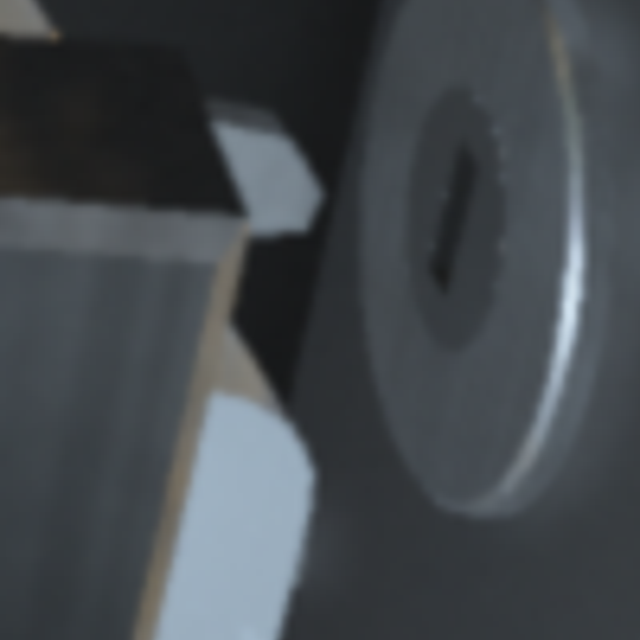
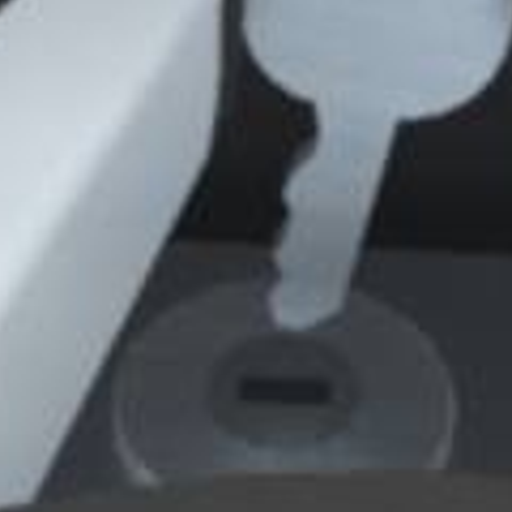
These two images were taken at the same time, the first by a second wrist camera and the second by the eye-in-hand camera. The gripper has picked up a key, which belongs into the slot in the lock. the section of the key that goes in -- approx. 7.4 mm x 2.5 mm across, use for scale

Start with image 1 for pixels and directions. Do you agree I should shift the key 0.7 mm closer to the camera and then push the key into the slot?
Not yet. Swing the key's back end 7.2° down in the image and 7.3° farther from the camera, pivoting on its leading end. Then make that move, and slide it straight in.

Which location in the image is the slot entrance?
(454, 217)

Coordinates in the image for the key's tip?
(306, 197)

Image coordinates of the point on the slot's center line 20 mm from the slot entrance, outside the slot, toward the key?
(61, 186)

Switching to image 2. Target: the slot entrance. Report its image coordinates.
(284, 391)

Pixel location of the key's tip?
(288, 316)

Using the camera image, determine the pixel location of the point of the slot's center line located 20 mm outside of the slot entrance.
(294, 199)

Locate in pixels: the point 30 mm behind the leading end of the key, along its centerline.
(372, 25)

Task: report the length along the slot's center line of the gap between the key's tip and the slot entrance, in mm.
7.3 mm

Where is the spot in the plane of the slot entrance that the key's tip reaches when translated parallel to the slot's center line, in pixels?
(285, 383)

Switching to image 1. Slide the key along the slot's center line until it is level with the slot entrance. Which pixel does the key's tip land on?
(449, 208)
